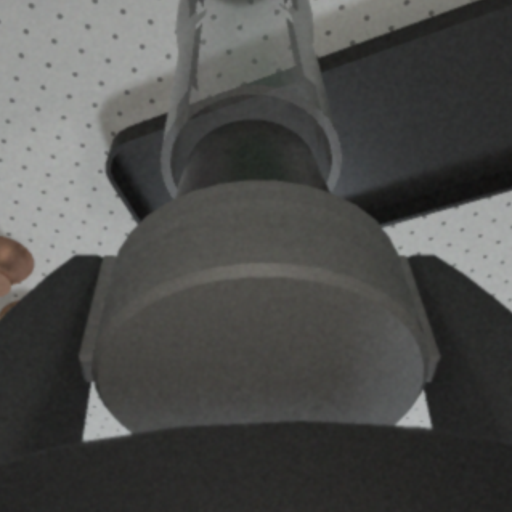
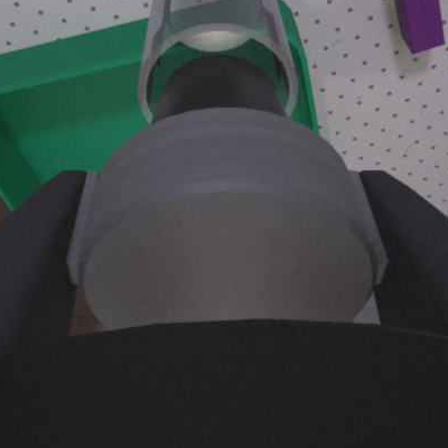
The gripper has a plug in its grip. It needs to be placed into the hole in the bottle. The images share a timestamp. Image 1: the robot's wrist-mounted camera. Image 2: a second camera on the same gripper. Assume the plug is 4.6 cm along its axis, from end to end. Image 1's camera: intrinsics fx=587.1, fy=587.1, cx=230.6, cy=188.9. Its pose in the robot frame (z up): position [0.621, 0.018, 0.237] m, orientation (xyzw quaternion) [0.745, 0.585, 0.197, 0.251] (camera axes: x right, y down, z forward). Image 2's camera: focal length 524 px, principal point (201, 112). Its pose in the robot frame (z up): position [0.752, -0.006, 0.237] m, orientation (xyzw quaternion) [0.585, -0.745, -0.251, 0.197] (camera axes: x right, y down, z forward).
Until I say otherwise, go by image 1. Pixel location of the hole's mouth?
(251, 166)
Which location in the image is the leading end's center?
(250, 175)
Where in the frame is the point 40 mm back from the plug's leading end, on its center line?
(258, 349)
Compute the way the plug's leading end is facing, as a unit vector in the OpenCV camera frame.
[0.00, -0.61, 0.79]
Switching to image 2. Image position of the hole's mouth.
(217, 95)
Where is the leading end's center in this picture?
(218, 104)
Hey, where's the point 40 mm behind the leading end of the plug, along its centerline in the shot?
(225, 257)
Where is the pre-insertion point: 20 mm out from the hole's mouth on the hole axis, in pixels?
(220, 156)
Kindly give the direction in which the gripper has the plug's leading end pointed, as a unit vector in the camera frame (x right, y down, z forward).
[0.00, -0.60, 0.80]
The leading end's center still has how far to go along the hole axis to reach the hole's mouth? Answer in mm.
3 mm
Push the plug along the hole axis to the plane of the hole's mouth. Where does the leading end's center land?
(218, 95)
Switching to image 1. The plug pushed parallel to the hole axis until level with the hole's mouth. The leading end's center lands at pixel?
(250, 165)
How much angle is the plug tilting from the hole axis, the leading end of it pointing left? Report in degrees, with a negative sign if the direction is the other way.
0
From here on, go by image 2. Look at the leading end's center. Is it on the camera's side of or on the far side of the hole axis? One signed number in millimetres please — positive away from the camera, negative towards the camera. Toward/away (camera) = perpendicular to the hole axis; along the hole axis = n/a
0
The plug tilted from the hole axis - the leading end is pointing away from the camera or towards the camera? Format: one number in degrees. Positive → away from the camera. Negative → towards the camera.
0
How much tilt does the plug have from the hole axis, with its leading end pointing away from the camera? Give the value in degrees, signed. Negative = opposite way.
0
